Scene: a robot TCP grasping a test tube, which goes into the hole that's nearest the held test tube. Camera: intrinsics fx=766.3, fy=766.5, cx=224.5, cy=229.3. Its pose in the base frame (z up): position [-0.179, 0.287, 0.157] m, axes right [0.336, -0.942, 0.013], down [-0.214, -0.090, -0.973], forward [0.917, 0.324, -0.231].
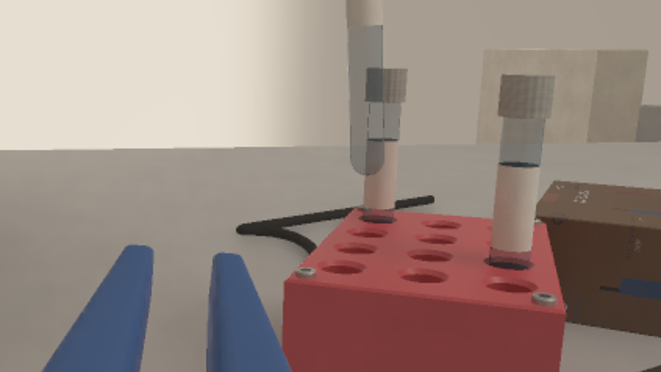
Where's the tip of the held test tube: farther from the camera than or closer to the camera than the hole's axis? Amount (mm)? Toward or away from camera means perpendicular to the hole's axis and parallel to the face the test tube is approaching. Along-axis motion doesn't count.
Hard to tell from this view: probably between 3 mm closer and 8 mm farther. A closer look or another angle would help.
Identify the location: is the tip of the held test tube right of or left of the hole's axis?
left
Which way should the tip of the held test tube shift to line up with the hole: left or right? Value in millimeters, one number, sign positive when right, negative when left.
1
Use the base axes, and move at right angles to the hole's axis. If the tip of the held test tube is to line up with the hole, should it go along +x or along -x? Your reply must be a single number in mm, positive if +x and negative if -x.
-1
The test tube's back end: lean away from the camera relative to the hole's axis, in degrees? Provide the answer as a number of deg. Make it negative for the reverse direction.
-2
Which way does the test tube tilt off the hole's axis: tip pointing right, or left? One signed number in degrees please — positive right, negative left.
4
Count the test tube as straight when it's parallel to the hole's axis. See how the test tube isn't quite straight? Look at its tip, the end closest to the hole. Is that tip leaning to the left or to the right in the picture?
Right
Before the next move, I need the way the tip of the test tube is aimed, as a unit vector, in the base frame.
[0.04, -0.07, -1.00]
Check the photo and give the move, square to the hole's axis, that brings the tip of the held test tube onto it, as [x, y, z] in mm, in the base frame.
[-1.1, -1.4, 0.0]
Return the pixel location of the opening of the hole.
[367, 232]
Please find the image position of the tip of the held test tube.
[367, 175]
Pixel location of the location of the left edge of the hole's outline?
[350, 231]
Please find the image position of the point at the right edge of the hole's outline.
[385, 233]
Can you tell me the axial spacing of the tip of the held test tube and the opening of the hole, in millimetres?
22
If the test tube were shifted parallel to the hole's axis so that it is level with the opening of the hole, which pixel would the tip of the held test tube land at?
[364, 231]
